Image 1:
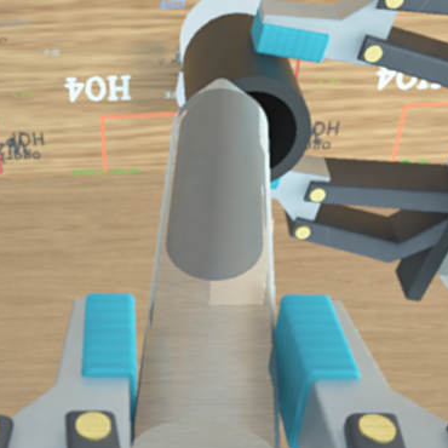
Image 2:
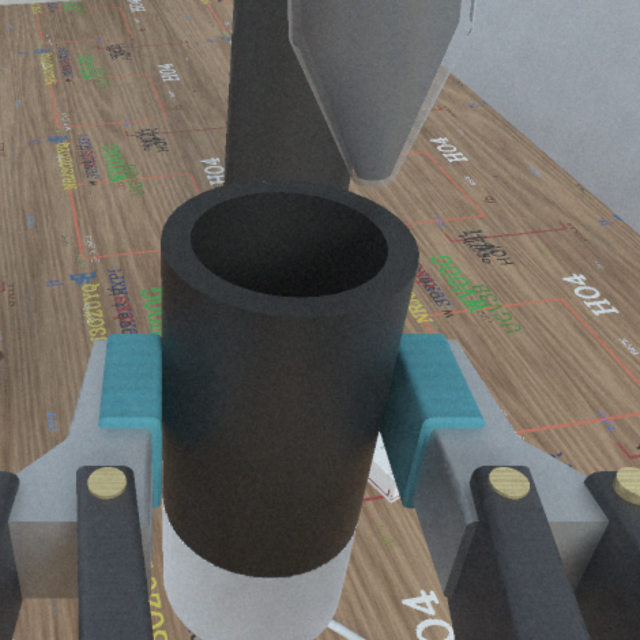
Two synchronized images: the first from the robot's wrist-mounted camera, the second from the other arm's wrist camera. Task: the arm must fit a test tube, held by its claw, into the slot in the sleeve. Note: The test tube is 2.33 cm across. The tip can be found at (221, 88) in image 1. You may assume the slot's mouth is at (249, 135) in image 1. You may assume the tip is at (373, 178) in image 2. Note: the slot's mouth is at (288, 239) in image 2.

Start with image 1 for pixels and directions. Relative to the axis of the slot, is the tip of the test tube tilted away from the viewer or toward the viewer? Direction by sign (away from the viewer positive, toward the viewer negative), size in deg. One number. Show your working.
Tip at (221, 88)
50 mm back along its center line: (215, 203)
If it were straight, that would be at (238, 184)
The difference has a component of 13.9 px away from the viewer
At about 3.93 px/mm, that's 13.9 / 3.93 = 3.5 mm
Its rear end leans asin(3.5 / 50) = 4° that way, so its tip points toward the viewer
=> -4
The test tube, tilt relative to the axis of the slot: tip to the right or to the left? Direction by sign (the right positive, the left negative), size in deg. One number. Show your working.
Tip at (221, 88)
50 mm back along its center line: (215, 203)
If it were straight, that would be at (238, 184)
The difference has a component of 26.4 px to the left
At about 4.71 px/mm, that's 26.4 / 4.71 = 5.6 mm
Its rear end leans asin(5.6 / 50) = 6° that way, so its tip points to the right
=> 6
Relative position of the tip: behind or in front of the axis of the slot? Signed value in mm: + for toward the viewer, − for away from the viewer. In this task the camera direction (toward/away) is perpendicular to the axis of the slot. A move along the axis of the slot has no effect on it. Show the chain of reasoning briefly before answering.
Image 1: tip at (221, 88), slot at (249, 135)
Image 2: tip at (373, 178), slot at (288, 239)
Let g be the gap along the axis, d the offset away from image 1's camera, and s the offset to the right in image 1
s ≈ -4.8 mm
In image 1 it looks -13.9 mm out along the axis: 0.47 g + 0.88 d + 0.02 s = -13.9
In image 2 it looks 9.9 mm out along the axis: 0.85 g - 0.3 d - 0.43 s = 9.9
Solving: g = 3.1 mm, d = -17.3 mm
=> 17.3
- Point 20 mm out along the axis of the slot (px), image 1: (257, 170)
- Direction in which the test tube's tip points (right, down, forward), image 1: [0.14, -0.70, 0.70]
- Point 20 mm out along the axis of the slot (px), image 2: (303, 98)
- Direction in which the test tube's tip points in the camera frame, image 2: [0.11, 0.82, 0.56]
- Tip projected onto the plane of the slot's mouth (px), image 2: (370, 197)
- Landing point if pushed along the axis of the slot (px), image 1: (220, 84)
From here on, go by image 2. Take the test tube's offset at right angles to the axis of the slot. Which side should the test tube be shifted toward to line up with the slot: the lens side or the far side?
the lens side
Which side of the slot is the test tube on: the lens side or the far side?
the far side
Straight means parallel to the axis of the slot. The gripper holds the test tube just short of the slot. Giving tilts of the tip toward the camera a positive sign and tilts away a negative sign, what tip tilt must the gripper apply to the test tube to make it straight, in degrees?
-3°
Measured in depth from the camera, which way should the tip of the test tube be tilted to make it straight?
Away from the camera
